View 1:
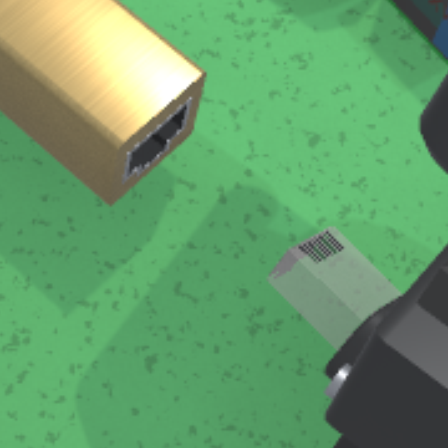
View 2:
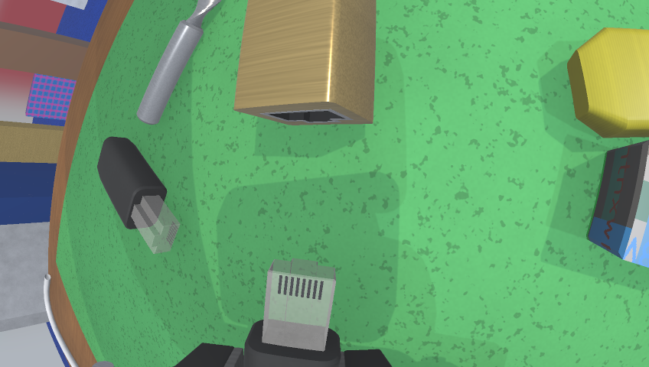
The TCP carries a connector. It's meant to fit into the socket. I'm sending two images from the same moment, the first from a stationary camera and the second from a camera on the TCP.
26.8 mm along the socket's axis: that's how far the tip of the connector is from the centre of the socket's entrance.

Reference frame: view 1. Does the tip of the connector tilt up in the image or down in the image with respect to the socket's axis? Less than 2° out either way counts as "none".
Up
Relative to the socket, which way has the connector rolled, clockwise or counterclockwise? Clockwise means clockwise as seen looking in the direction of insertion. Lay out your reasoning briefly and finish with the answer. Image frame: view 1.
Across its tip, its midline runs from x=284, y=271 to x=314, y=231
Matched to the socket, that would run from x=293, y=265 to x=305, y=237
So it's rolled about 27° clockwise
Final answer: Clockwise
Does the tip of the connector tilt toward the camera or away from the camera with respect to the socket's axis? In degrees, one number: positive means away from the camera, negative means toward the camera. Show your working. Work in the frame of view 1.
If it were straight, the connector would be seen about 80° from end-on
It's seen about 78° from end-on
Its tail end leans 80 - 78 = 2° toward the camera, so its tip points away from the camera
Final answer: 2
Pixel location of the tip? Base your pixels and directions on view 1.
x=299, y=251
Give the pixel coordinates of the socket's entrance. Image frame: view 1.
x=156, y=140
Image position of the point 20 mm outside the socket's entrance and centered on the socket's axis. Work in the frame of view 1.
x=258, y=226
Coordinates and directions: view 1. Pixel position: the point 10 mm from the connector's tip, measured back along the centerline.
x=348, y=300
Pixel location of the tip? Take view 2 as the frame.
x=303, y=268
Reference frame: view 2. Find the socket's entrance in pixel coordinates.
x=306, y=116
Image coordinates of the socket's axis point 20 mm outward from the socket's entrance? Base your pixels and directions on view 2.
x=299, y=230
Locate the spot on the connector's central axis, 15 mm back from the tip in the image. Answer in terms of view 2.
x=294, y=338
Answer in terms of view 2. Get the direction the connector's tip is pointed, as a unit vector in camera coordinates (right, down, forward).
[0.13, -0.99, -0.08]
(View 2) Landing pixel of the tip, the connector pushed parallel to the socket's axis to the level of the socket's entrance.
x=311, y=115
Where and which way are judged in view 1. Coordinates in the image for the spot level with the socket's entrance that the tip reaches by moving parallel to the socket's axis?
x=161, y=136
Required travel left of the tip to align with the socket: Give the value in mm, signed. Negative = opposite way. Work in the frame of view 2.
1.0
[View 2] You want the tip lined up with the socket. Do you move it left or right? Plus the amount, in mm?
1.0 mm left
